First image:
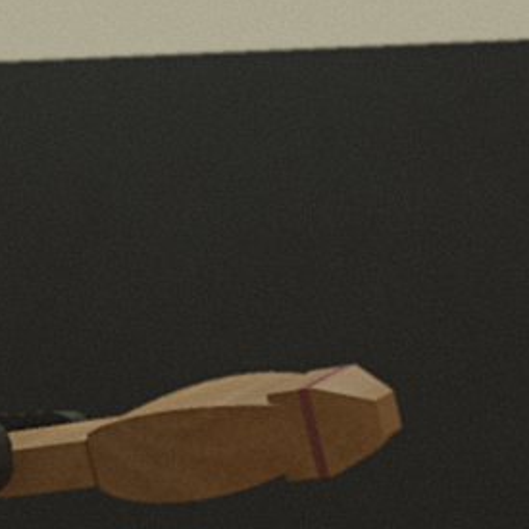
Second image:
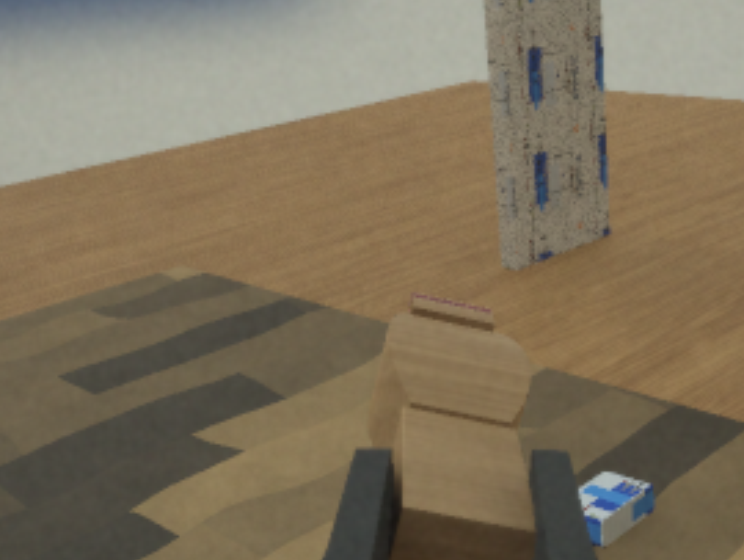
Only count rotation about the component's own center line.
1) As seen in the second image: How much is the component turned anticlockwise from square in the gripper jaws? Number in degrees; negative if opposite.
-13

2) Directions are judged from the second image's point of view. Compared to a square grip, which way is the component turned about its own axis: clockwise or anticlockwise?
clockwise
